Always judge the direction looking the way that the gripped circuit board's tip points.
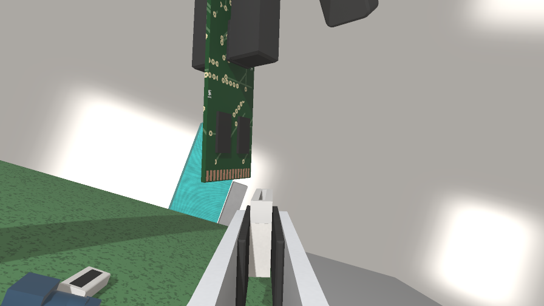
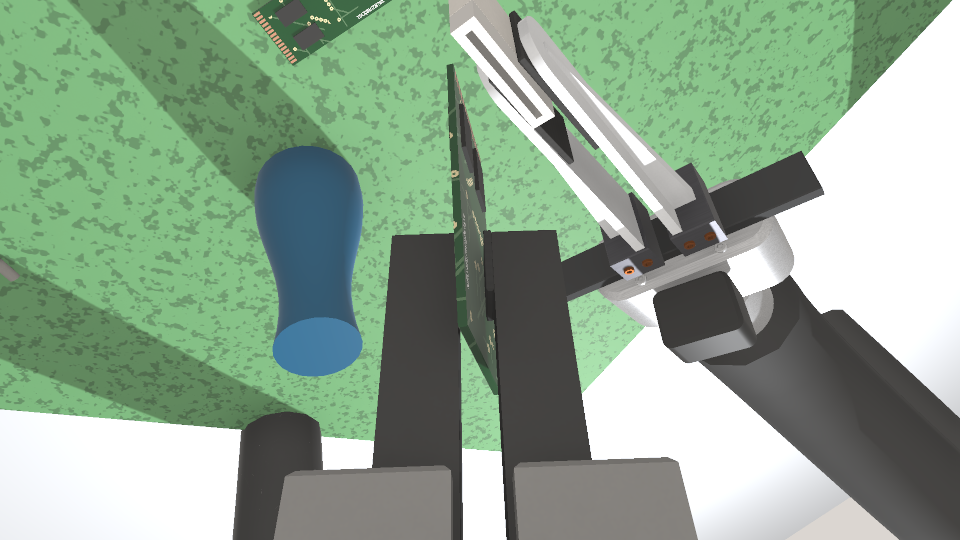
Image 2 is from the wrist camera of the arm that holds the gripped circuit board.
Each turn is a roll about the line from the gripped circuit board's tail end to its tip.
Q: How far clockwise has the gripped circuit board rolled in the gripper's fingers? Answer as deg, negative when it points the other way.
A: -11
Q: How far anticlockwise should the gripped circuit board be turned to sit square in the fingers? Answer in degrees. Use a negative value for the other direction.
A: -11
